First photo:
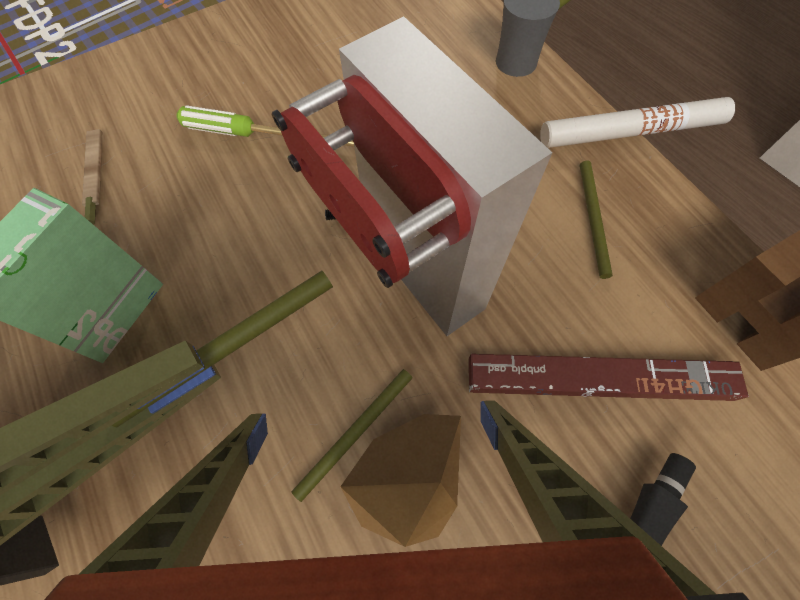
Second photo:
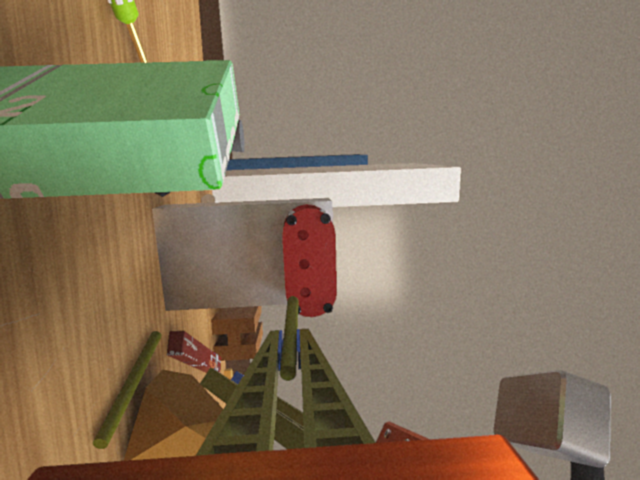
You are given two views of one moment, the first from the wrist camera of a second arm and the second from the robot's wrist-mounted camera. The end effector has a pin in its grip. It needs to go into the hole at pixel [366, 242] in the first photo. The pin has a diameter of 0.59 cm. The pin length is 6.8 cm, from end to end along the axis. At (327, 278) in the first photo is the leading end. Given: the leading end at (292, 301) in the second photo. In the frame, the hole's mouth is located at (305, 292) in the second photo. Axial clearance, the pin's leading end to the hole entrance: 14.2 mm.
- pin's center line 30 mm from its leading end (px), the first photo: (236, 337)
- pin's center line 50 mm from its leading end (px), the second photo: (289, 348)
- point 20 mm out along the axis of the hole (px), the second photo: (306, 305)
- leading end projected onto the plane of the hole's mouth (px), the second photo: (292, 292)
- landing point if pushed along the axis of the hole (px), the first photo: (367, 253)
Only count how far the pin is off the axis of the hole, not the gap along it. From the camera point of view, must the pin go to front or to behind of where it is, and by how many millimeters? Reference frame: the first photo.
To front, 7 mm
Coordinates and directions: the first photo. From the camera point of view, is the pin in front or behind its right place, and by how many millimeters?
Behind, 7 mm
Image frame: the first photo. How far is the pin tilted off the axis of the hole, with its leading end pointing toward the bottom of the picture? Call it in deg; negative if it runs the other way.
-1
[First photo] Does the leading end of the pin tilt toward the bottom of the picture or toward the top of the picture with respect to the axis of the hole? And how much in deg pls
up, 1°
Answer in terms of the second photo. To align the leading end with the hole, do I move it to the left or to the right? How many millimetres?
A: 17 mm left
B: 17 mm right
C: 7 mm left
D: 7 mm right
D
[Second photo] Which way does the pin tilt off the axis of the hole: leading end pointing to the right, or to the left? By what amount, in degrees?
right, 1°
